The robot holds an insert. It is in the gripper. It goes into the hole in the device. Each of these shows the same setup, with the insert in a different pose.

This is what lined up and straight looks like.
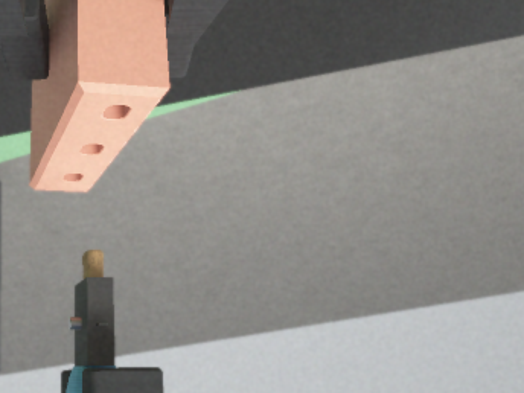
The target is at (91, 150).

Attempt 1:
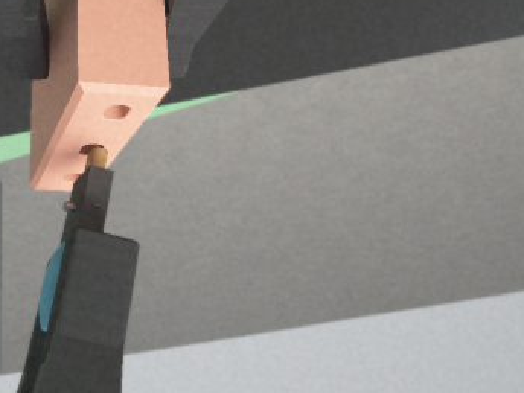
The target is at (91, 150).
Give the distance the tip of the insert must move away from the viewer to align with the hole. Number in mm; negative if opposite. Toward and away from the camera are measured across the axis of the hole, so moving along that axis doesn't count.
-0.2
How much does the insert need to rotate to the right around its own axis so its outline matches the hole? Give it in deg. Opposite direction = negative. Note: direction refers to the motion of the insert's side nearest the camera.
-5
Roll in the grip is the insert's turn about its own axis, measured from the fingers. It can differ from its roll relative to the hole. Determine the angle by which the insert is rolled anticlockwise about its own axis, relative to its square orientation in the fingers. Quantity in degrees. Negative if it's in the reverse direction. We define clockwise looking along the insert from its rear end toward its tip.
-5
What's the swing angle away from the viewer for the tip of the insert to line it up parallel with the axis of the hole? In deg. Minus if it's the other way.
-5
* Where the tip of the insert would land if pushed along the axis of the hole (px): (98, 150)

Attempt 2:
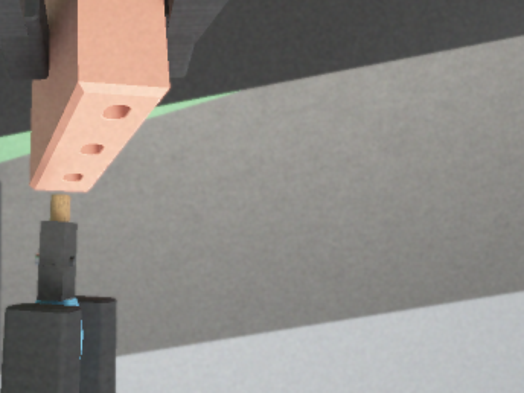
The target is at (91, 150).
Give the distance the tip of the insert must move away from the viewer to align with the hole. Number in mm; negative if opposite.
-2.6
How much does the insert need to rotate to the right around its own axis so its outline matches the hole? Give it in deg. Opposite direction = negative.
21
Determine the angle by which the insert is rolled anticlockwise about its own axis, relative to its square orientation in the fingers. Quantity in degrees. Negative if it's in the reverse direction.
-9
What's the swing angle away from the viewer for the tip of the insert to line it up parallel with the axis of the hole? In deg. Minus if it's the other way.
10
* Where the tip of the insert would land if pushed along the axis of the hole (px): (61, 154)

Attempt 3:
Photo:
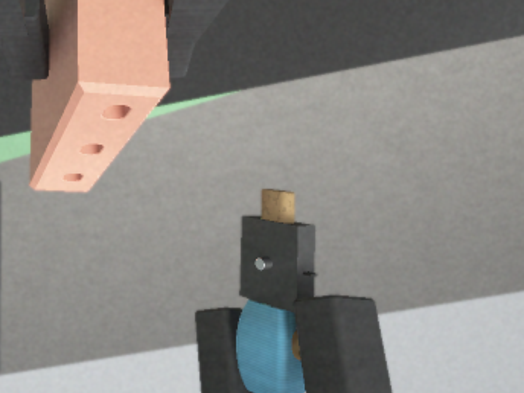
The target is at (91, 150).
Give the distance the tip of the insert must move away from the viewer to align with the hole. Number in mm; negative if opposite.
7.1
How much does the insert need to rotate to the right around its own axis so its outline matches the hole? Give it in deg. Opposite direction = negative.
-25
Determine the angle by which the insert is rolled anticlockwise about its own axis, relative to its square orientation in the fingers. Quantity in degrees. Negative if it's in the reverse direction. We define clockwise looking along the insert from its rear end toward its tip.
1
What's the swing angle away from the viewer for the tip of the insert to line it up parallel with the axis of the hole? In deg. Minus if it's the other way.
19
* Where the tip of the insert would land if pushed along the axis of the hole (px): (269, 128)
